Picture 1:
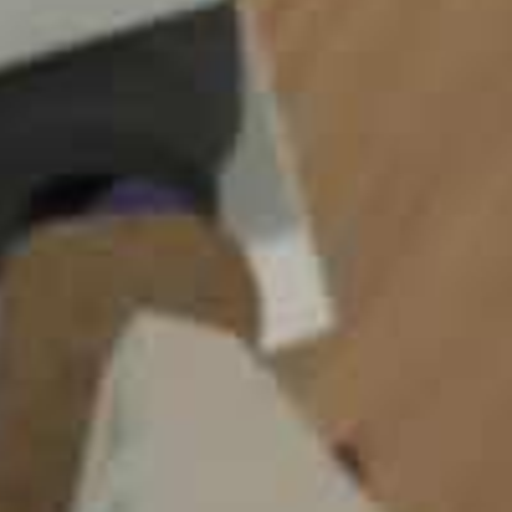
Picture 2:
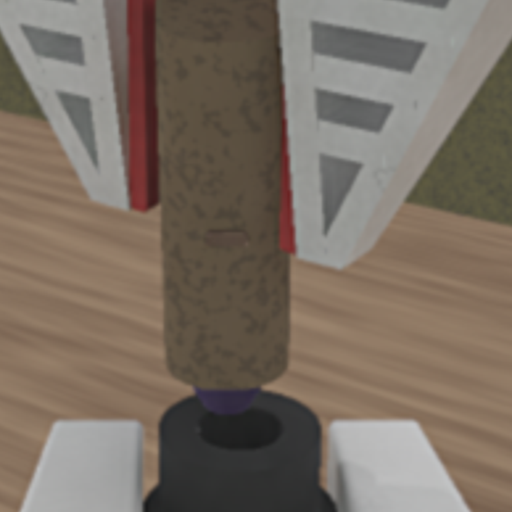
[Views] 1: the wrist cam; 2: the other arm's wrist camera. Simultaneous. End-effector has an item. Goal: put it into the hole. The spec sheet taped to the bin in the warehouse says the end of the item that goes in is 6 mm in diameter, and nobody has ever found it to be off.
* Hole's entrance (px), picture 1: (88, 223)
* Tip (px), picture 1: (144, 209)
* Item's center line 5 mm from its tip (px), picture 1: (133, 285)
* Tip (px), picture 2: (227, 400)
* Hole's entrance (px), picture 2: (239, 427)
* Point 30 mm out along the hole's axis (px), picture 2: (242, 82)
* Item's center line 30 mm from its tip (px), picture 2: (224, 75)
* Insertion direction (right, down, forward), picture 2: [0.01, 0.93, 0.38]
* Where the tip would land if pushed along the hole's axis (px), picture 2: (227, 408)
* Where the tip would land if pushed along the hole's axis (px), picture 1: (144, 198)
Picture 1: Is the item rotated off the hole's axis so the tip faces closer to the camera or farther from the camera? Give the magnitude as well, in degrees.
Closer, 1 degree
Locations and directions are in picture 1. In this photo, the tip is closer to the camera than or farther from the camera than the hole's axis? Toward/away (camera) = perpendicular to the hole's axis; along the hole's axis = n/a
Closer
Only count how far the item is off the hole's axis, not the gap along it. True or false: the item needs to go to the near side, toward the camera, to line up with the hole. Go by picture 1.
False
